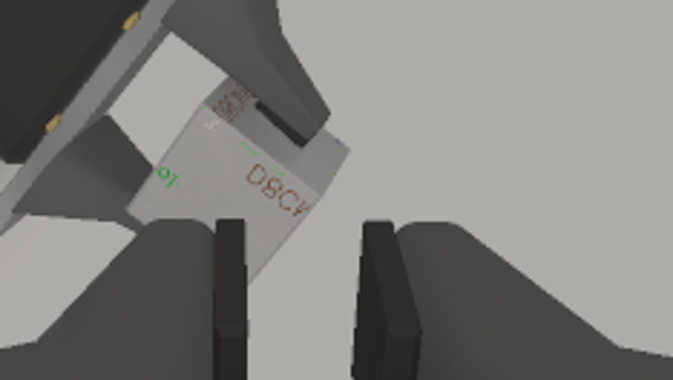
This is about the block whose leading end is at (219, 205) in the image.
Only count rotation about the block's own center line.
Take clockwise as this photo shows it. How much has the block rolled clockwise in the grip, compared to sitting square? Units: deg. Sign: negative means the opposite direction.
-4.6
